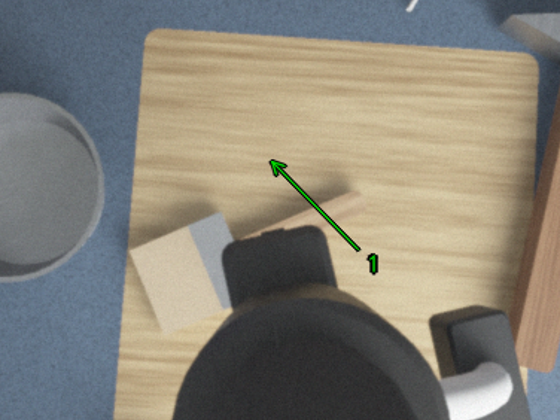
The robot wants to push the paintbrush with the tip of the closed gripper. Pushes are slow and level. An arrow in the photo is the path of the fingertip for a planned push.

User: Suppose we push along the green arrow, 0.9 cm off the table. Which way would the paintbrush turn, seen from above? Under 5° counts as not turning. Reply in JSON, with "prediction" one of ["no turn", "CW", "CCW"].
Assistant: {"prediction": "CCW"}
